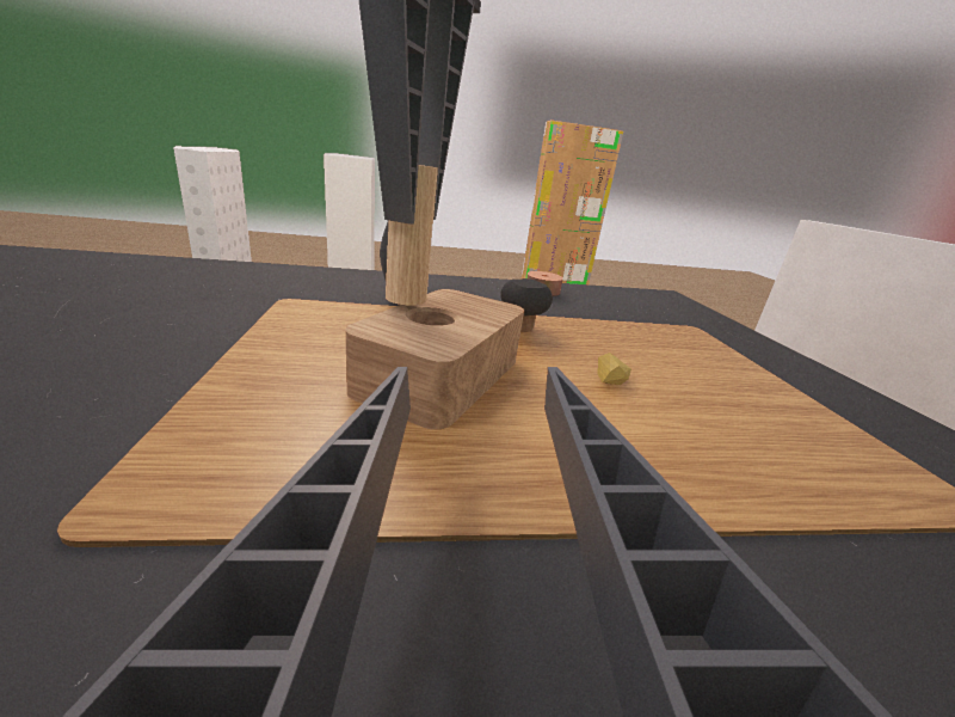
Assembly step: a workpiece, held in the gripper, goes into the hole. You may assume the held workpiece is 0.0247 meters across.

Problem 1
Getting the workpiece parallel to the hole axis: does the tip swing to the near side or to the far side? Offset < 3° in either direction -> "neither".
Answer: neither
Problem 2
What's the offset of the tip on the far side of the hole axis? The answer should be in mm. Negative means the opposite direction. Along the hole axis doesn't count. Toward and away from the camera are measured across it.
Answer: +12.3
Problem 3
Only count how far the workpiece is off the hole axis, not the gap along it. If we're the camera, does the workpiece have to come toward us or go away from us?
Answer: toward us
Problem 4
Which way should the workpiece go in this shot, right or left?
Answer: It should go right.
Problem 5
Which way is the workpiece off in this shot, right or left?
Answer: It's off to the left.
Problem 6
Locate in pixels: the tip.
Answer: [406, 298]
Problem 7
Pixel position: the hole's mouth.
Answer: [432, 315]
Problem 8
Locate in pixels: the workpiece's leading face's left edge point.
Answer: [385, 296]
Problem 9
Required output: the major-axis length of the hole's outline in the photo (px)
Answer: 46 px
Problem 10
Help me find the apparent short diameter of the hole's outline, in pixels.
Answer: 15 px
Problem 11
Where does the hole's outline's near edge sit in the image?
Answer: [432, 324]
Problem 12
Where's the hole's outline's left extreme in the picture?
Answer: [408, 314]
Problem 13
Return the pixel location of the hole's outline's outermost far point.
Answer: [431, 308]
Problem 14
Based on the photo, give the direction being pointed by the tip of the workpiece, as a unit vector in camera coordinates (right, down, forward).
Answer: [-0.13, 0.90, 0.41]
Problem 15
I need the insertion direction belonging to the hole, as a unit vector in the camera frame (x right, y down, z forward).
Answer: [-0.11, 0.90, 0.42]
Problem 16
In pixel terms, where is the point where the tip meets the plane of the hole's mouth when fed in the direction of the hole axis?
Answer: [405, 307]
